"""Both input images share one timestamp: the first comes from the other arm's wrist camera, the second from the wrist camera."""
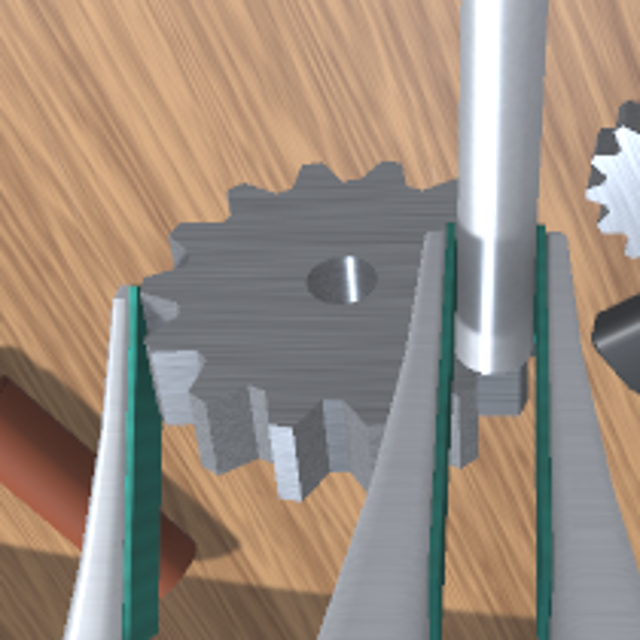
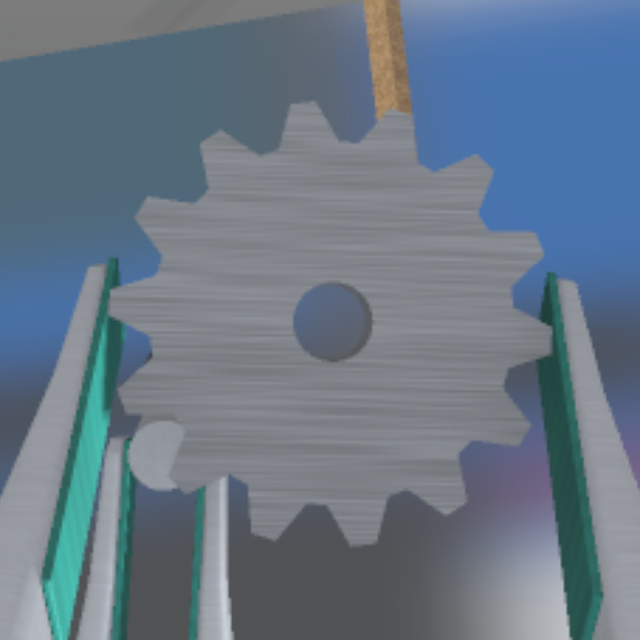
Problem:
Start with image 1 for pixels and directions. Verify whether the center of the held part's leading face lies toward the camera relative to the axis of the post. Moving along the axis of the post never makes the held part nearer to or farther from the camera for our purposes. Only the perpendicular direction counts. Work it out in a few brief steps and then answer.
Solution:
Leading end at [342, 280], post at [493, 349]
Gap along the axis ≈ 3.8 mm
Pushed straight on, it lands at [341, 252]
Its miss has a component of 97.8 px away from the camera
Scale that way ≈ 5.77 px/mm
Offset = 97.8 / 5.77 = 16.9 mm
=> no
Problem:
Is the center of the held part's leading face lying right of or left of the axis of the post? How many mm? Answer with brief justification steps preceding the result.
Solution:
Leading end at [342, 280], post at [493, 349]
Gap along the axis ≈ 3.8 mm
Pushed straight on, it lands at [341, 252]
Its miss has a component of 151.6 px left
Scale that way ≈ 9.45 px/mm
Offset = 151.6 / 9.45 = 16.0 mm
=> left, 16.0 mm
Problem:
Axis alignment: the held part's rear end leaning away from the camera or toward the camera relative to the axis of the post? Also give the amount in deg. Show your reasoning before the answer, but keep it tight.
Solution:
Leading end at [342, 280]
10 mm back along its center line: [347, 344]
If it were straight, that would be at [344, 349]
The difference has a component of 4.9 px away from the camera
At about 5.54 px/mm, that's 4.9 / 5.54 = 0.9 mm
Its rear end leans asin(0.9 / 10) = 5° that way, so its leading end points toward the camera
=> away, 5°
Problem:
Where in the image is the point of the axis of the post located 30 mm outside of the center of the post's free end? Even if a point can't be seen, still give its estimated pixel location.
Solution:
[486, 557]
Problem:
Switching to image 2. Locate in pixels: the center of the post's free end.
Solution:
[163, 455]
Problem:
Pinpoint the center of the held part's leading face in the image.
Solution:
[328, 321]
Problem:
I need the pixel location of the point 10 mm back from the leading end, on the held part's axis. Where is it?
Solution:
[332, 321]
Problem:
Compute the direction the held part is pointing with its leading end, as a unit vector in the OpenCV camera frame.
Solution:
[-0.05, 0.06, 1.00]
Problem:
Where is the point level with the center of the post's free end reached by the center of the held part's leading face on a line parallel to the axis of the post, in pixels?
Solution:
[326, 318]
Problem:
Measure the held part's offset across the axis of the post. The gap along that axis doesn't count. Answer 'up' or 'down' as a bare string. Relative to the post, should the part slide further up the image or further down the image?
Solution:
down
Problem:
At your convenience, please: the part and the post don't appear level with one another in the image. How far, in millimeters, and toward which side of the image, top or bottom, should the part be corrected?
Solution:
Toward the bottom, 15.0 mm
